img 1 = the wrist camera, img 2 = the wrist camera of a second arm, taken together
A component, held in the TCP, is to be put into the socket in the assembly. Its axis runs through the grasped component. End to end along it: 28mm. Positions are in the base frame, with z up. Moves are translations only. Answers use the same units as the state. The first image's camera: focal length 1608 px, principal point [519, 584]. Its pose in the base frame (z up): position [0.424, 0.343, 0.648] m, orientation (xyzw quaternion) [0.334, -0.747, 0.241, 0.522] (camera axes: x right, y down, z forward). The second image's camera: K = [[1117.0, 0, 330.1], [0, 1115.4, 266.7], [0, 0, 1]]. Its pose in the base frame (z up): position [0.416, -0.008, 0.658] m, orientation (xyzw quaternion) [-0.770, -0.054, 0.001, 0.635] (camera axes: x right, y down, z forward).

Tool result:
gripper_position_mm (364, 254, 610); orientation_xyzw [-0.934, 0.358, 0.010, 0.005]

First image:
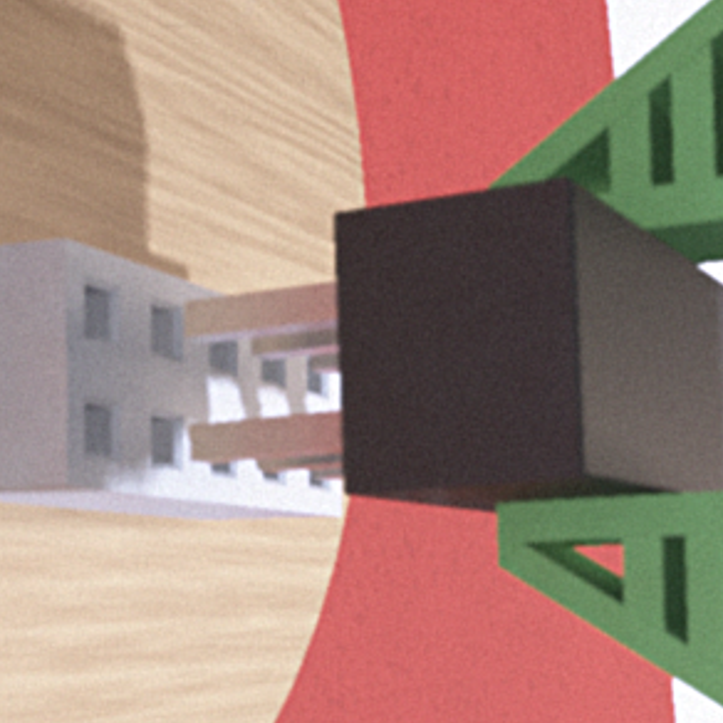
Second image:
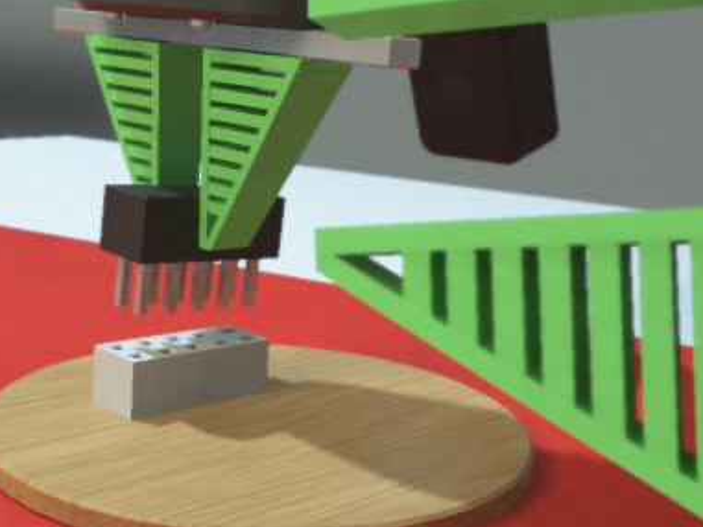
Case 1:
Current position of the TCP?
(364, 254, 610)
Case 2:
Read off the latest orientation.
[-0.934, 0.358, 0.010, 0.005]
